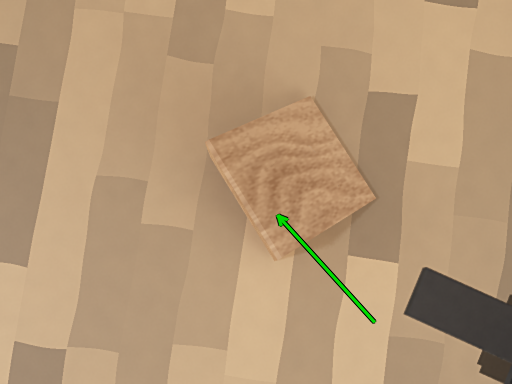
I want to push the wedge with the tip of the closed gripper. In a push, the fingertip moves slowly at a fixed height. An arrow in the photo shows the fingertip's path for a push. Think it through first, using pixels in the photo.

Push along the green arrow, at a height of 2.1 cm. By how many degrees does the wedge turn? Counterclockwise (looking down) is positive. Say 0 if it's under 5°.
Center of mass: (279, 183)
Path: (373, 321) to (278, 216)
Looking along the push, its line passes 1.1 cm left of the center of mass.
Pushing on the left turns it clockwise.
Answer: -19
